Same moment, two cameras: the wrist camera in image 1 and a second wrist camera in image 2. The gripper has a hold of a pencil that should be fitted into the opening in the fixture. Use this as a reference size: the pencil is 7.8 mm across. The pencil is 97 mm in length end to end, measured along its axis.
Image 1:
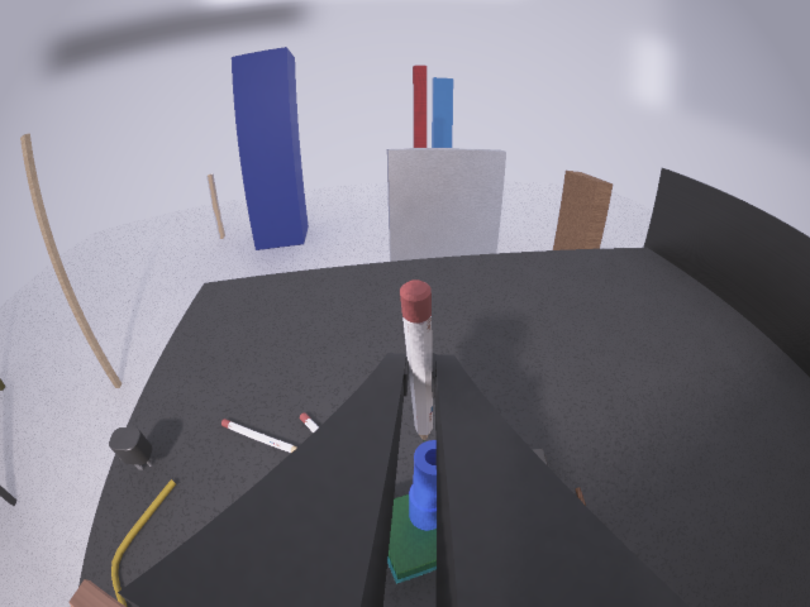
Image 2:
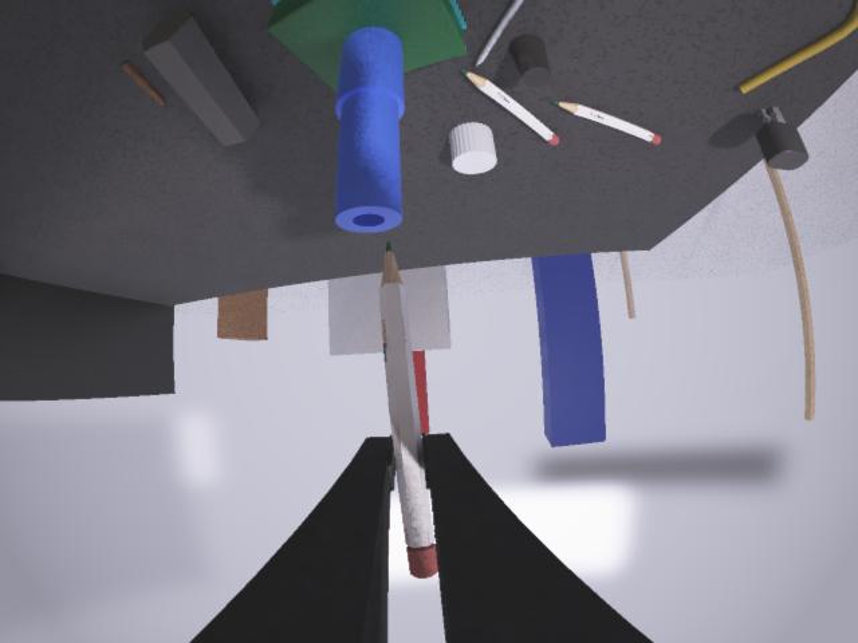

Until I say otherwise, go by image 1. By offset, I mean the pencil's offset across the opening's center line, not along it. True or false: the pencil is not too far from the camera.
False
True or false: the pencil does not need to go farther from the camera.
True
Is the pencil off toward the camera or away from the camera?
away from the camera
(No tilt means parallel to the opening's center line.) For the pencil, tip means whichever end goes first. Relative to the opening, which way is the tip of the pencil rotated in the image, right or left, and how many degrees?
Right, 2 degrees
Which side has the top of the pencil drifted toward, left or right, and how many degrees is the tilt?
Left, 2°
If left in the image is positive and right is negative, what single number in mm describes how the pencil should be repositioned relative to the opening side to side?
-5.7 mm
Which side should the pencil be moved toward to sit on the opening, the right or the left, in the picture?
right
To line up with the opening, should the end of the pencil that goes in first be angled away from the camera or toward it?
toward
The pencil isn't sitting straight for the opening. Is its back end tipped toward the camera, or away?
Toward
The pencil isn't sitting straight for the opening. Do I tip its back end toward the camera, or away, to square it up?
Away
